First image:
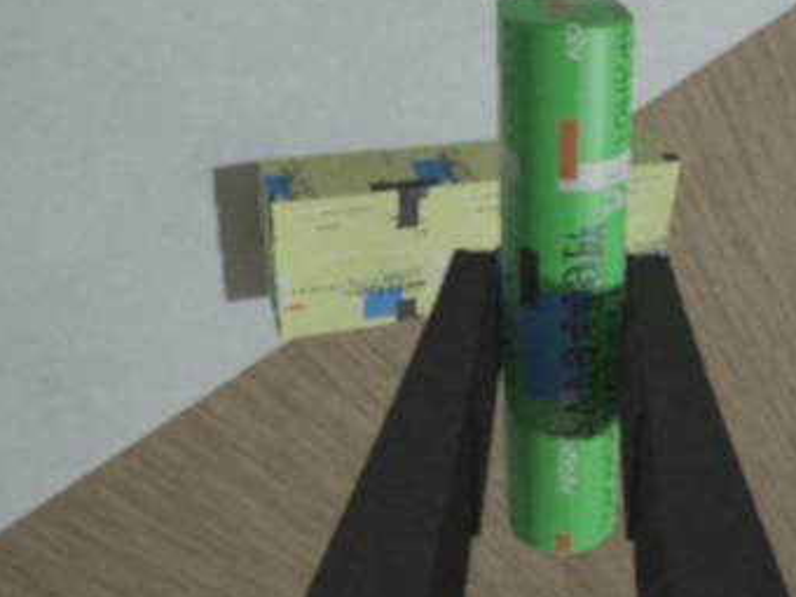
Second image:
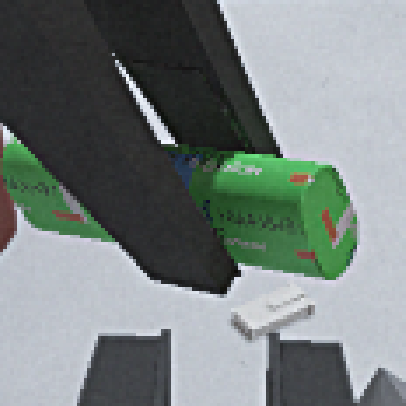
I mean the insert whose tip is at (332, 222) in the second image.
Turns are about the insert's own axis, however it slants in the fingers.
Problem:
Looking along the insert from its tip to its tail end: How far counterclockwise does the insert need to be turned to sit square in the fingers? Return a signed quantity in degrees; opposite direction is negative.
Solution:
8.4
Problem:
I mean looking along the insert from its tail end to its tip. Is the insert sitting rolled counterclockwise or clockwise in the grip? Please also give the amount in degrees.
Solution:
8.4 degrees counterclockwise
